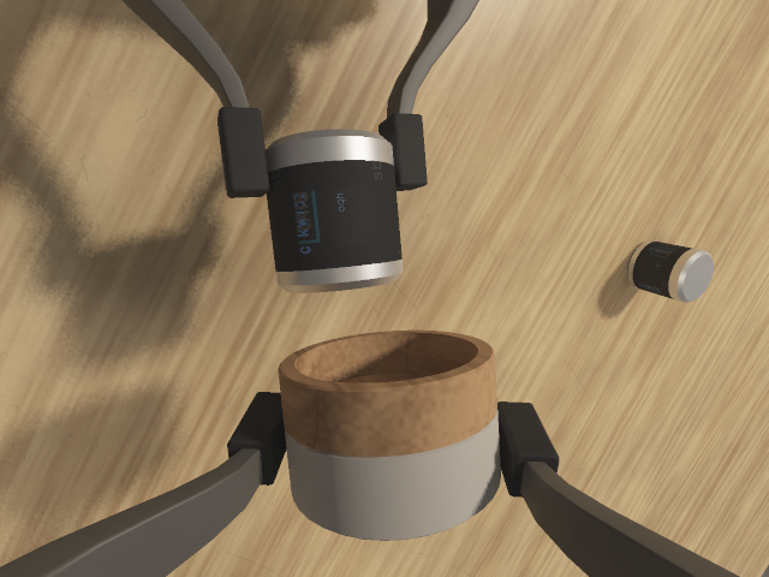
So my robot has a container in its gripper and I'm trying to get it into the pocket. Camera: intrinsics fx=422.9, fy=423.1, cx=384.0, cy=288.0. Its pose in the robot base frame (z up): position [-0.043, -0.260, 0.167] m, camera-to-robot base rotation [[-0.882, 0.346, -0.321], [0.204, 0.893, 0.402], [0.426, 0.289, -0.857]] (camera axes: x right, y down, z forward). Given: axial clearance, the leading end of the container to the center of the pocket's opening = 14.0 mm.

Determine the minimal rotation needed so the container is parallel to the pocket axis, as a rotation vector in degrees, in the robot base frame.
[0, 0, -1]
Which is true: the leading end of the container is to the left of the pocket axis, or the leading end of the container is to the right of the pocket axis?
left
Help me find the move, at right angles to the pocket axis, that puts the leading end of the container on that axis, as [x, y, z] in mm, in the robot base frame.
[-2.9, -4.1, 19.9]
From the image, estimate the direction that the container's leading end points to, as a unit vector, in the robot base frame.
[0.23, 0.95, 0.23]
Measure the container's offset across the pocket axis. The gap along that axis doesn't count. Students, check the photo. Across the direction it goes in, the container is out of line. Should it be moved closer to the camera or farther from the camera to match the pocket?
Closer
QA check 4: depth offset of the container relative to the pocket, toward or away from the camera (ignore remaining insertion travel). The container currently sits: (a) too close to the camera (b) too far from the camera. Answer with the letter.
b
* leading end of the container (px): (342, 284)
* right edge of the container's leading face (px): (395, 279)
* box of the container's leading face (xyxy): [286, 278, 396, 293]
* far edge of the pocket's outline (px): (380, 334)
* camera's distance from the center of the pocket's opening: 9.4 cm
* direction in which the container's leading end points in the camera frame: [0.09, 0.99, 0.11]
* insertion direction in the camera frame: [0.08, 0.99, 0.11]
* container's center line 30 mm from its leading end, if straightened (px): (331, 165)
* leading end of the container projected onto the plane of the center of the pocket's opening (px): (346, 338)
